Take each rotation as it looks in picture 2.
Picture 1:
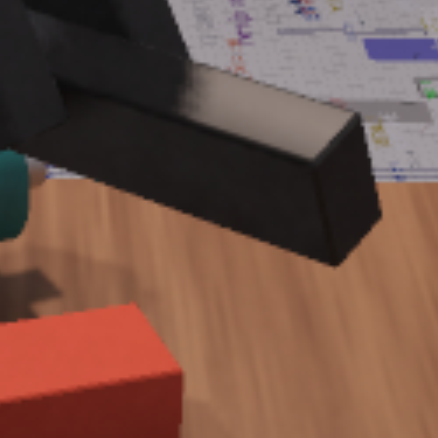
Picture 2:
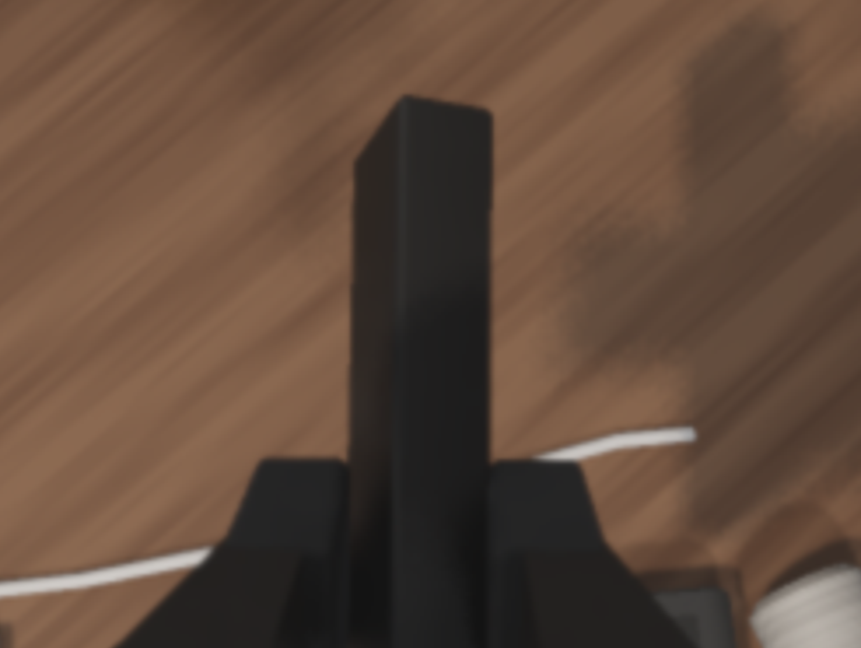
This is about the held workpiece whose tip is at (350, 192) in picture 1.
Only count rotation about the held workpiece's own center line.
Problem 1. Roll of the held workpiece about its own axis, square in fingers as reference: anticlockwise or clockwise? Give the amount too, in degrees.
20.0° clockwise
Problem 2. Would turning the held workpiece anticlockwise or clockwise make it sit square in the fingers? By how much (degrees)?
20.0° anticlockwise
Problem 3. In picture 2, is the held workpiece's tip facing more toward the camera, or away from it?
Away
